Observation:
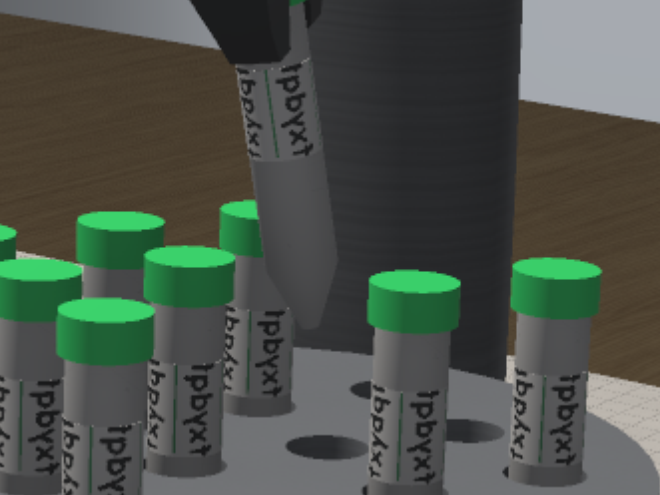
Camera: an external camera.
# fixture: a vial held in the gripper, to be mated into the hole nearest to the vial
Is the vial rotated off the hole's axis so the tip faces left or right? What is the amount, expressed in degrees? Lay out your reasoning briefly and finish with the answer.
Tip at (310, 326)
30 mm back along its center line: (283, 135)
If it were straight, that would be at (317, 130)
The difference has a component of 33.7 px left
At about 6.79 px/mm, that's 33.7 / 6.79 = 5.0 mm
Its upper end leans asin(5.0 / 30) = 10° that way, so its tip points right
Final answer: right, 10°

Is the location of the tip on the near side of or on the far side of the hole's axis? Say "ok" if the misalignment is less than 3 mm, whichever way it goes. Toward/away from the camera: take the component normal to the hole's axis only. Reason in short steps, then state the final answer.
Tip at (310, 326), hole at (327, 447)
Gap along the axis ≈ 18.5 mm
Pushed straight in, it lands at (305, 444)
Its miss has a component of 2.5 px to the far side
Scale that way ≈ 1.92 px/mm
Offset = 2.5 / 1.92 = 1.3 mm
Final answer: ok

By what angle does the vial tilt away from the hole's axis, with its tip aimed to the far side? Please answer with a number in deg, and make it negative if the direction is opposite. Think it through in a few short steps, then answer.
If it were straight, the vial would be seen about 75° from end-on
It's seen about 71° from end-on
Its upper end leans 75 - 71 = 4° to the near side, so its tip points to the far side
Final answer: +4

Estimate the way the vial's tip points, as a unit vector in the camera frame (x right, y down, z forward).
[0.10, 0.94, 0.33]
